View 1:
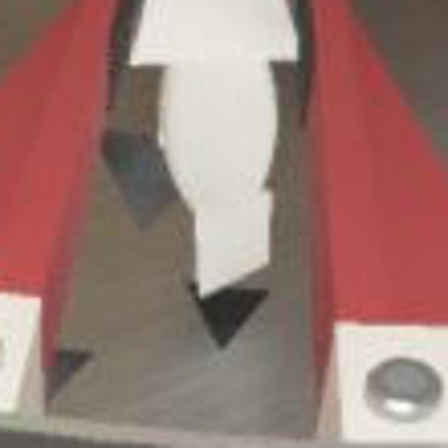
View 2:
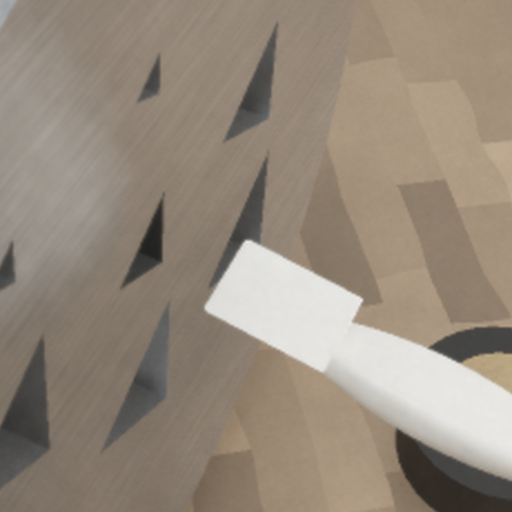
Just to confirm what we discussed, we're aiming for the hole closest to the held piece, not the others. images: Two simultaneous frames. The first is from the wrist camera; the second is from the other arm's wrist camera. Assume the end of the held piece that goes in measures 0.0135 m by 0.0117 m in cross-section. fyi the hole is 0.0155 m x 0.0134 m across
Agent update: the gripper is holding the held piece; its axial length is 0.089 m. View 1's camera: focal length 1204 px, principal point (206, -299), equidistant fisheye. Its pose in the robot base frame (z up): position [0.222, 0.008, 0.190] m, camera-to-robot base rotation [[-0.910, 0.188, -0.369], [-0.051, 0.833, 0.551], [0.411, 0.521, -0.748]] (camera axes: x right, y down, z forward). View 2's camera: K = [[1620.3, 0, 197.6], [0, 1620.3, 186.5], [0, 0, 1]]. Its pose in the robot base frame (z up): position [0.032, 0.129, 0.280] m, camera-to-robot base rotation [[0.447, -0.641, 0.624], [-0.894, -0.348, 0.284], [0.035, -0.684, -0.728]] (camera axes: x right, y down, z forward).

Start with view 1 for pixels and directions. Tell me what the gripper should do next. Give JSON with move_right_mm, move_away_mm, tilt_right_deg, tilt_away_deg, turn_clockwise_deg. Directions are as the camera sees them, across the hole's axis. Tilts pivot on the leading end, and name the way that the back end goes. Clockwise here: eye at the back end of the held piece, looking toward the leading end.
{"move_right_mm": 1.6, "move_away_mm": -1.9, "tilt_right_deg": 5, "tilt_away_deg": -8, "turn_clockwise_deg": -23}
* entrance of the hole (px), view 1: (225, 307)
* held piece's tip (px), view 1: (222, 265)
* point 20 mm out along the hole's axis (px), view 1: (233, 251)
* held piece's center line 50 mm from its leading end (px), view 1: (215, 46)
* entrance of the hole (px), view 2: (148, 248)
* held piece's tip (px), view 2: (221, 286)
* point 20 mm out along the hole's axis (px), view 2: (274, 299)
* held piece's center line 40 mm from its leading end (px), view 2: (473, 419)
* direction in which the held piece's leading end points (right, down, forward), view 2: [-0.88, -0.45, 0.15]
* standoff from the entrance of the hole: 12 mm
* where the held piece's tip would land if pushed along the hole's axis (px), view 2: (149, 257)
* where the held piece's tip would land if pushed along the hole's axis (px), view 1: (218, 297)
